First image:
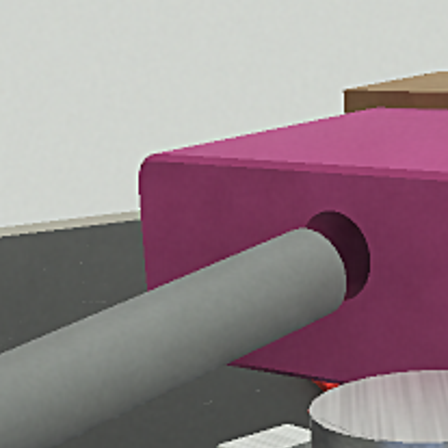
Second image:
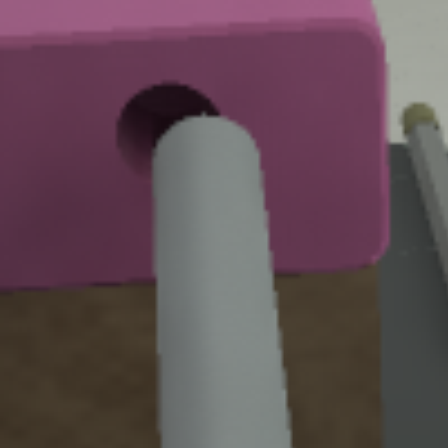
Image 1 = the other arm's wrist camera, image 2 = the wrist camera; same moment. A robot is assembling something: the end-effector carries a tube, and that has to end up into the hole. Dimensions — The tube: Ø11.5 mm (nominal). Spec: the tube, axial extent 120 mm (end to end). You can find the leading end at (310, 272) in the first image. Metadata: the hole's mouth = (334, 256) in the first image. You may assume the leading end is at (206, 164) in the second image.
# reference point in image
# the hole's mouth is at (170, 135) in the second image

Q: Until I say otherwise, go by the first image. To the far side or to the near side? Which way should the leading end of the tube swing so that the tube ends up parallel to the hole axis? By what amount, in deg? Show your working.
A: If it were straight, the tube would be seen about 42° from end-on
It's seen about 44° from end-on
Its back end leans 44 - 42 = 2° to the far side, so its leading end points to the near side
Final answer: far side, 2 deg
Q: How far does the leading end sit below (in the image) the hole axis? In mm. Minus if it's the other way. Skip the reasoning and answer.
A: 1.1
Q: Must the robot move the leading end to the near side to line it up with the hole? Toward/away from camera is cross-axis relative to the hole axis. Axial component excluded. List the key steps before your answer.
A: The first image: leading end at (310, 272), hole at (334, 256)
The second image: leading end at (206, 164), hole at (170, 135)
Let g be the gap along the axis, d the offset away from the first image's camera, and s the offset downward in the first image
s ≈ 1.1 mm
In the first image it looks 3.5 mm out along the axis: 0.66 g + 0.75 d = 3.5
In the second image it looks 3.7 mm across the axis (right is positive): -0.94 d + 0.34 s = 3.7
Solving: g = 9.3 mm, d = -3.5 mm
Final answer: no
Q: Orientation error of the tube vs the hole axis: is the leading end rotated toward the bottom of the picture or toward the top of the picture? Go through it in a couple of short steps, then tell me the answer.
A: Leading end at (310, 272)
30 mm back along its center line: (142, 348)
If it were straight, that would be at (139, 324)
The difference has a component of 24.1 px toward the bottom of the picture
At about 8.79 px/mm, that's 24.1 / 8.79 = 2.7 mm
Its back end leans asin(2.7 / 30) = 5° that way, so its leading end points toward the top of the picture
Final answer: up
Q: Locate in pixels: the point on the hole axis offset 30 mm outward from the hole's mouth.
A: (173, 304)
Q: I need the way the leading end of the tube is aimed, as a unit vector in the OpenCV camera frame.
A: [0.66, -0.33, 0.67]
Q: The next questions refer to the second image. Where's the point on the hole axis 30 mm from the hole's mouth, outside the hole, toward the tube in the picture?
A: (174, 244)
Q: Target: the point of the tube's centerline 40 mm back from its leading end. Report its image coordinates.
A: (220, 363)
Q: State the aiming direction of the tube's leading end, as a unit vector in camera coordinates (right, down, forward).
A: [-0.08, -0.62, 0.78]
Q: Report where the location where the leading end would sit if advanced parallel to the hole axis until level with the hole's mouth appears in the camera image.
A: (204, 133)
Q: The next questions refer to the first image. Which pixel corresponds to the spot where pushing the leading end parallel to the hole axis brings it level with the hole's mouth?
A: (356, 258)
